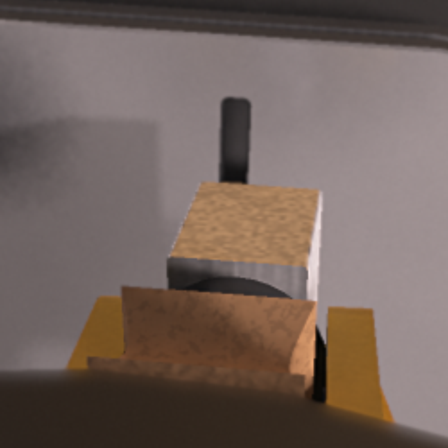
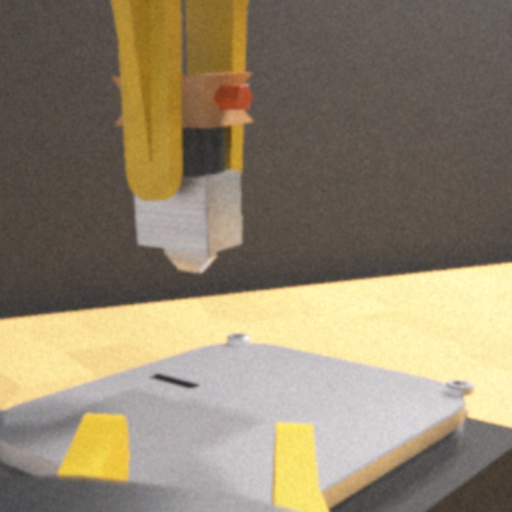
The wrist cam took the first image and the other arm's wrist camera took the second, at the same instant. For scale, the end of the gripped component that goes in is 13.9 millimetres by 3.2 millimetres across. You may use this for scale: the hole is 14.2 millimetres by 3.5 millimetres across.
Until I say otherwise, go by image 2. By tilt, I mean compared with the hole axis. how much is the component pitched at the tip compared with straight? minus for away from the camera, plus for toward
-2.5°

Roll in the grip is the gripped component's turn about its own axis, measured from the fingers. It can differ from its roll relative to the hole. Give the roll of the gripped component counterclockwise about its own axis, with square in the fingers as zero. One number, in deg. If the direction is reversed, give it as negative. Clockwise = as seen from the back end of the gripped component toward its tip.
0.0

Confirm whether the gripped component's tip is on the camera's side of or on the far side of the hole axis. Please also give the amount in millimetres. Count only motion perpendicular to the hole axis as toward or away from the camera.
far side, 3.9 mm

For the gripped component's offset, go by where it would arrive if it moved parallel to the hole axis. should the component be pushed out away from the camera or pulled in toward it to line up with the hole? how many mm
pulled in toward the camera, 3.9 mm

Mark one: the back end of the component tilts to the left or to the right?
left

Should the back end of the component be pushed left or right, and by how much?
Right, 2.3°
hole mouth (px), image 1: [234, 149]
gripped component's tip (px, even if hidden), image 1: [265, 249]
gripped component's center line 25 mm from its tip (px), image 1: [232, 376]
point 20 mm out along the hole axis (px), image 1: [219, 216]
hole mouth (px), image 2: [173, 380]
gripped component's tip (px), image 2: [190, 270]
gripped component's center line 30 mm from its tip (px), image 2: [184, 137]
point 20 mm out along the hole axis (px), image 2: [172, 299]
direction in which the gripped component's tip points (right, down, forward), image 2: [0.03, 0.92, 0.38]
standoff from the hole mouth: 26.0 mm
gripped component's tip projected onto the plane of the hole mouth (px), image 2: [191, 375]
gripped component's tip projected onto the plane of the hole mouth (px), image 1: [278, 157]
